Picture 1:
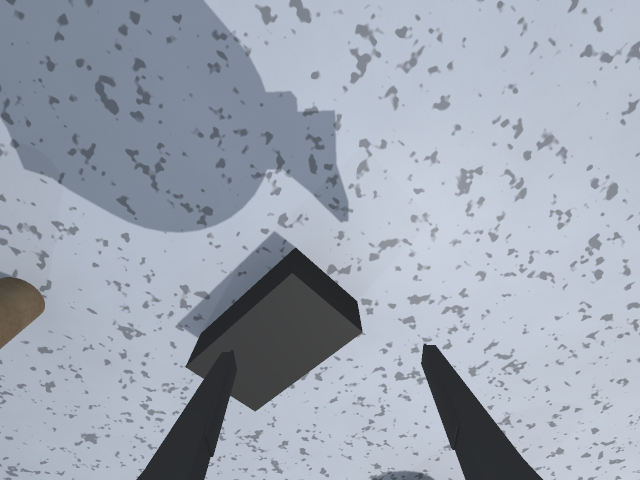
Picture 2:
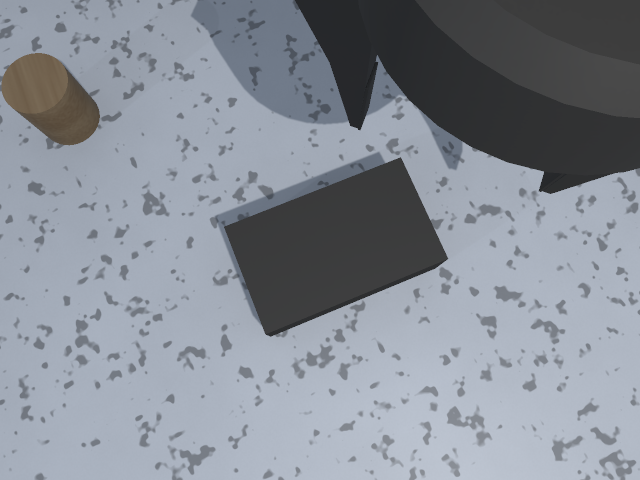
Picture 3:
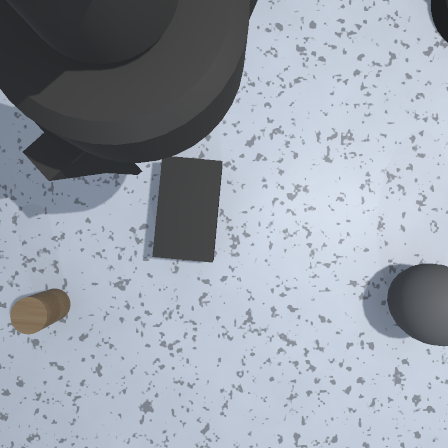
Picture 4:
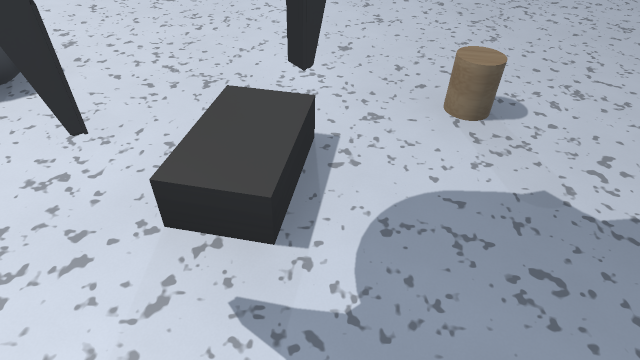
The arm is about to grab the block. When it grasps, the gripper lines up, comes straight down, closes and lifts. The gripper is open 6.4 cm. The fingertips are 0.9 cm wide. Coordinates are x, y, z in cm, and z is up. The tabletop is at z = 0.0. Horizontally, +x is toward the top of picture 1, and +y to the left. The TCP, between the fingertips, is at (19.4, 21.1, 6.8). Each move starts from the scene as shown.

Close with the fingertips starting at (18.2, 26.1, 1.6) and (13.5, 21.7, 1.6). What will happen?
It's held firmly, and lifts cleanly.

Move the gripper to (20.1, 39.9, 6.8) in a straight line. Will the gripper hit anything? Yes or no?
No

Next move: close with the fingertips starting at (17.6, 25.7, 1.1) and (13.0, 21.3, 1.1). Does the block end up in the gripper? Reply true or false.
true

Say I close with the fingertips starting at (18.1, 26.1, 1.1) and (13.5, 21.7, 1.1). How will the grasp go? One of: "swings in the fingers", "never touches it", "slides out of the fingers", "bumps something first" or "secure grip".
secure grip

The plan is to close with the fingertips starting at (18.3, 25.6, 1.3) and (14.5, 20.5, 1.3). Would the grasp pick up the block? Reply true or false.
true

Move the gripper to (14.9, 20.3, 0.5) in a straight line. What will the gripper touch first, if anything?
The block

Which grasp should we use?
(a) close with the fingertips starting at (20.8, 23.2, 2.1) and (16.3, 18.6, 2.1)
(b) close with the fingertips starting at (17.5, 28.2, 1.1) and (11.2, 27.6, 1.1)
(a)

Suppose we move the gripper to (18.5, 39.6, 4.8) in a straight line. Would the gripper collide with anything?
No

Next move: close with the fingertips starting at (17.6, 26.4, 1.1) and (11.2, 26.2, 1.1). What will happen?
It slips out as the fingers close.

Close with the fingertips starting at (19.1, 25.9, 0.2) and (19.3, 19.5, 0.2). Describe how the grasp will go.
It slips out as the fingers close.
